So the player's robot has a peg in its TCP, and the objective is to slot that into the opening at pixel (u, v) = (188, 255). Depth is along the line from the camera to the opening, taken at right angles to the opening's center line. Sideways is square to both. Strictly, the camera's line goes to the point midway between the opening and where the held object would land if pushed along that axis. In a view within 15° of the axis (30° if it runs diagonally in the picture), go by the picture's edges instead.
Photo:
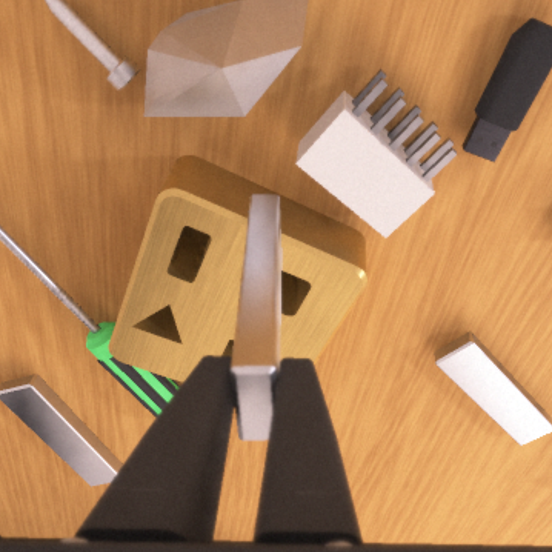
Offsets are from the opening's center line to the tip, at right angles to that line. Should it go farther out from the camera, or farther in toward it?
Farther out from the camera, 30.2 mm.

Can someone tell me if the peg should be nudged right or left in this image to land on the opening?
It should be nudged left.

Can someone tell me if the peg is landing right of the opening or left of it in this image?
It's landing right of it.

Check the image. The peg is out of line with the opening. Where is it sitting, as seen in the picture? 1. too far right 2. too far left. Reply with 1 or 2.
1

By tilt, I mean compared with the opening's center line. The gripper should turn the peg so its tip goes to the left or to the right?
So the tip goes to the right.

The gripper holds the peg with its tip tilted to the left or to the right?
The tip is tilted to the left.

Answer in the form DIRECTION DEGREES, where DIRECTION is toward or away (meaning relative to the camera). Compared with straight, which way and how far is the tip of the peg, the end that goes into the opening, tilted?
away 4

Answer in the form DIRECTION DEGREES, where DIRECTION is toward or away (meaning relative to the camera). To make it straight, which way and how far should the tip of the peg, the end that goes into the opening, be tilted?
toward 4

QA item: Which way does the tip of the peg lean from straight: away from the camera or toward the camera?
The tip leans 4° away from the camera.

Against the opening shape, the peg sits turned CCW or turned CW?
CCW
